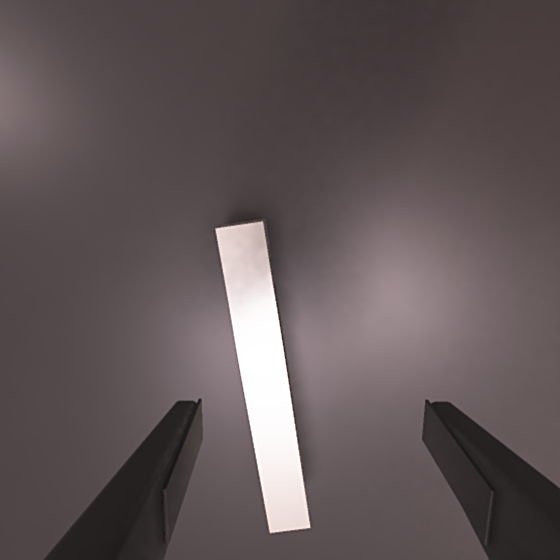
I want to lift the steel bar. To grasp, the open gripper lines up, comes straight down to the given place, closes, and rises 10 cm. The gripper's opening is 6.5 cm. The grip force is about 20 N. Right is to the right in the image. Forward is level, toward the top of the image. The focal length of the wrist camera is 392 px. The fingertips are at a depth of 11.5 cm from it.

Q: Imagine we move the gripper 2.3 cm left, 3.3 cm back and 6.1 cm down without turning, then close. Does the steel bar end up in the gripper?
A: Yes

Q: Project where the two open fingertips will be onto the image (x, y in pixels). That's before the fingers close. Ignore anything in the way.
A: (182, 412) and (322, 412)

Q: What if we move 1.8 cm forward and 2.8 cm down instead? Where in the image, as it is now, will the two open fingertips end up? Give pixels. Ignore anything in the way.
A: (215, 329) and (399, 330)

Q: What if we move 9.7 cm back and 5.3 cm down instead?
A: (232, 543) and (368, 543)

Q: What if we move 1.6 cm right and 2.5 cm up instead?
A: (252, 477) and (532, 478)
